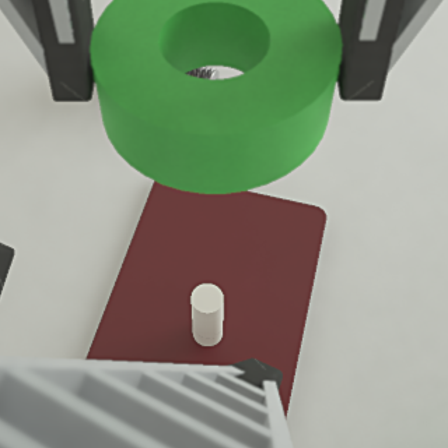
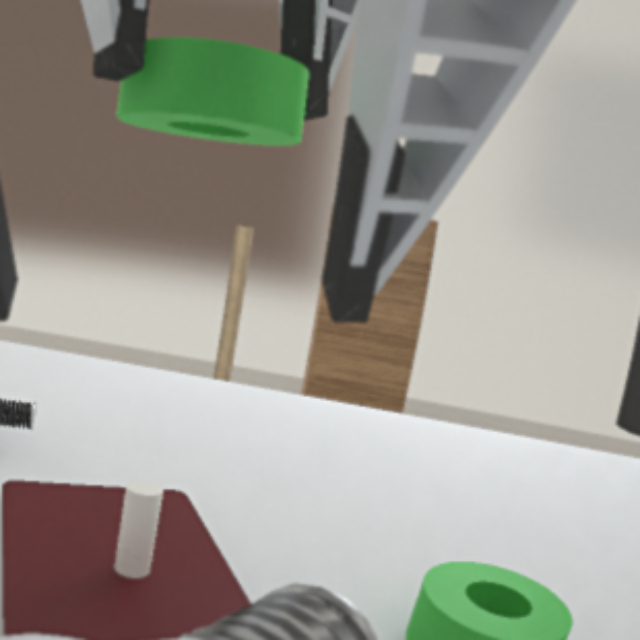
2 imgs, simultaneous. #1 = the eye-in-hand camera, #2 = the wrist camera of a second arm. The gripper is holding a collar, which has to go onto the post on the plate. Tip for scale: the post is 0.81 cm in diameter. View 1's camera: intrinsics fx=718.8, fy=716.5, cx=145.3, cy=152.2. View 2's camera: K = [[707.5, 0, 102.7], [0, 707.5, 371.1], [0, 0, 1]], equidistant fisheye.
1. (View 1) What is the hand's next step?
It's lined up and straight, so guide it straight on.
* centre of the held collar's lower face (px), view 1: [213, 102]
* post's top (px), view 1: [207, 298]
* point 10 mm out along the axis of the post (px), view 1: [207, 279]
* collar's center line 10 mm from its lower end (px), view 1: [214, 58]
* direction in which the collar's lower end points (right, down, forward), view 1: [0.07, 0.61, 0.79]
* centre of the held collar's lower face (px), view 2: [208, 129]
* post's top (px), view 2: [144, 487]
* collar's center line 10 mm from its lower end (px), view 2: [214, 81]
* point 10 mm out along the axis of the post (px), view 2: [151, 445]
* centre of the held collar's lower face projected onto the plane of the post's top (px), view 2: [156, 492]
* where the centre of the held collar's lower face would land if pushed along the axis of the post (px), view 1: [213, 308]
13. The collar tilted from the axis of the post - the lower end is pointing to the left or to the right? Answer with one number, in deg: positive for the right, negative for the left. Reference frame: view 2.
0
